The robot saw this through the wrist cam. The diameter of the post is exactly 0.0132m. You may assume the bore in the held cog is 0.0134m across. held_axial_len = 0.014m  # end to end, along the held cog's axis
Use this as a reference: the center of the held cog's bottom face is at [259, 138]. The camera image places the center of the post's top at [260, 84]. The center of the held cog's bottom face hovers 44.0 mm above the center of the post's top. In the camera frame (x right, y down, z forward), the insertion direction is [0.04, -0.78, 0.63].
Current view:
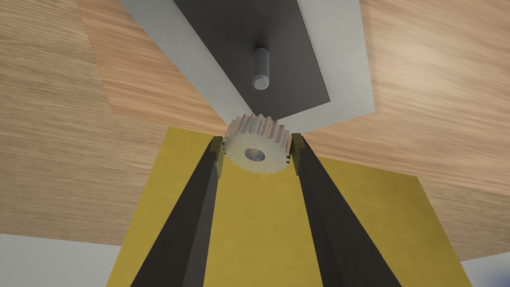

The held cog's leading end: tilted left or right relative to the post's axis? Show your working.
Leading end at [259, 138]
10 mm back along its center line: [256, 150]
If it were straight, that would be at [259, 150]
The difference has a component of 3.2 px left
At about 1.61 px/mm, that's 3.2 / 1.61 = 2.0 mm
Its rear end leans asin(2.0 / 10) = 12° that way, so its leading end points right
=> right

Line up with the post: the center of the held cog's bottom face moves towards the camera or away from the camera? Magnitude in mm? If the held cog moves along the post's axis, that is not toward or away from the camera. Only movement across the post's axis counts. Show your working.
Leading end at [259, 138], post at [260, 84]
Gap along the axis ≈ 44.0 mm
Pushed straight on, it lands at [260, 95]
Its miss has a component of 11.2 px away from the camera
Scale that way ≈ 1.1 px/mm
Offset = 11.2 / 1.1 = 10.2 mm
=> 10.2 mm towards

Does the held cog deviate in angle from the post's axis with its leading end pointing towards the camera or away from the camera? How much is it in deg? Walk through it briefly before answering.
If it were straight, the held cog would be seen about 49° from end-on
It's seen about 51° from end-on
Its rear end leans 51 - 49 = 2° away from the camera, so its leading end points towards the camera
=> 2° towards
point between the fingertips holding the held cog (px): [257, 142]
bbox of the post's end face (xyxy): [254, 78, 266, 89]
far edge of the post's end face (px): [260, 89]
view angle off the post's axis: 35°
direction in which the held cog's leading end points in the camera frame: [0.24, -0.77, 0.60]
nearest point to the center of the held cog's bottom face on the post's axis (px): [259, 127]
